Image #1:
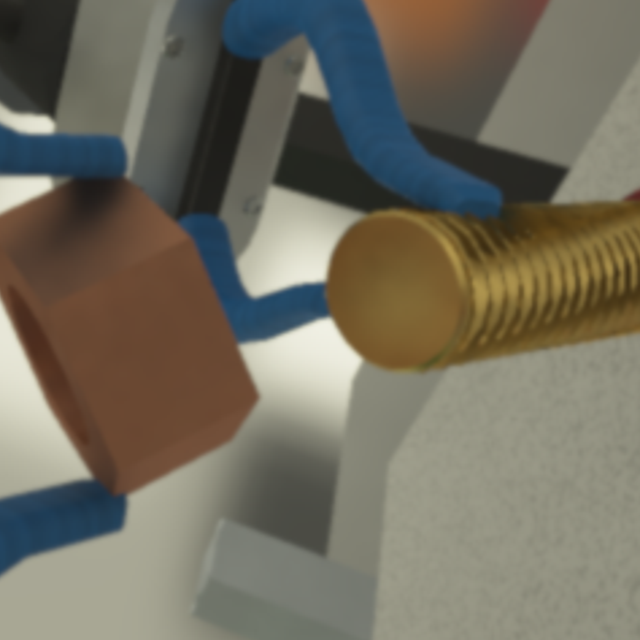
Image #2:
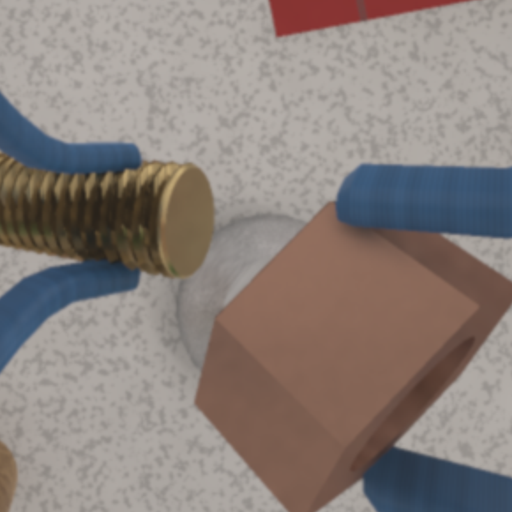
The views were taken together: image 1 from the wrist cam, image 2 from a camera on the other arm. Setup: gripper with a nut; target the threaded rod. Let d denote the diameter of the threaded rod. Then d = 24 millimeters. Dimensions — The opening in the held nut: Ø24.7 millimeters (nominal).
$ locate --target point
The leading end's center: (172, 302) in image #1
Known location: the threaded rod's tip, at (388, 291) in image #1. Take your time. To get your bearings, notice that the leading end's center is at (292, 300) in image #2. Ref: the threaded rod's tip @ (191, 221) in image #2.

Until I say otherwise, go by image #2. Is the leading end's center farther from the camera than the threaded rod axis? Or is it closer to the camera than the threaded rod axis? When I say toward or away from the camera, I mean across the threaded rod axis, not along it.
closer
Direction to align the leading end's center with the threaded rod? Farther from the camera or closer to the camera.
farther
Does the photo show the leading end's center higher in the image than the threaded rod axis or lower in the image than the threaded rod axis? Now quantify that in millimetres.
lower, 10.9 mm
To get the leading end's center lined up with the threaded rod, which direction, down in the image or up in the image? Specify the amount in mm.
up, 10.9 mm
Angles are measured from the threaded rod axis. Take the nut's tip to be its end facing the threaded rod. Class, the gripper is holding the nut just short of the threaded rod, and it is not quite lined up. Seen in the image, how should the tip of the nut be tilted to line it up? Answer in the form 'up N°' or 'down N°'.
down 32°
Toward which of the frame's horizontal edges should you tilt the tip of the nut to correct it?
Toward the bottom edge
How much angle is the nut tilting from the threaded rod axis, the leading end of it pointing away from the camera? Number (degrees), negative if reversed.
4
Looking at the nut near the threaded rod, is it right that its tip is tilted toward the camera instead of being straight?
No
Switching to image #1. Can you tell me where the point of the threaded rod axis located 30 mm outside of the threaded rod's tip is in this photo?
(238, 307)
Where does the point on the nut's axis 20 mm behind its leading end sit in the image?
(49, 363)
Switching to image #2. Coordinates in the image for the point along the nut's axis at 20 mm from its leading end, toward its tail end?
(410, 402)
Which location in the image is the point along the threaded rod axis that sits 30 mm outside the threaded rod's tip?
(352, 240)
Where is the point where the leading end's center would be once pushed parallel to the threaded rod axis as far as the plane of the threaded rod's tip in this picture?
(151, 273)
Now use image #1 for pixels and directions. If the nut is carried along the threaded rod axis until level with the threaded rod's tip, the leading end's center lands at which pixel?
(291, 290)
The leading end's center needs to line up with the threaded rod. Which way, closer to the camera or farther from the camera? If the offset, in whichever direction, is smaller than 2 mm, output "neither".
closer
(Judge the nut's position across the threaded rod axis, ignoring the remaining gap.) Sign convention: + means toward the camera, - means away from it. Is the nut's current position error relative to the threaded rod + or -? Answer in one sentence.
The error is -.
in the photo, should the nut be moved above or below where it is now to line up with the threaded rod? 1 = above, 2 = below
2
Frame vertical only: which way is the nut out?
Toward the top
